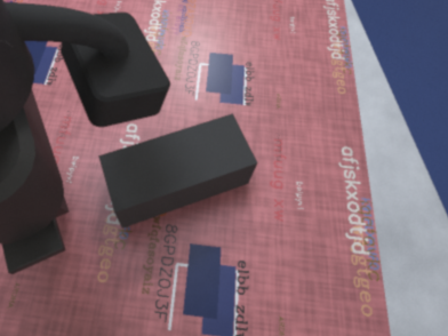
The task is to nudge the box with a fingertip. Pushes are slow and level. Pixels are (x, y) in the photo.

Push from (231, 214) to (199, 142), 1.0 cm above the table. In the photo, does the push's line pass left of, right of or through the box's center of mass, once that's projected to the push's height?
Right of it

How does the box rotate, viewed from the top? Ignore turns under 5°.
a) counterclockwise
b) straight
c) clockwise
a
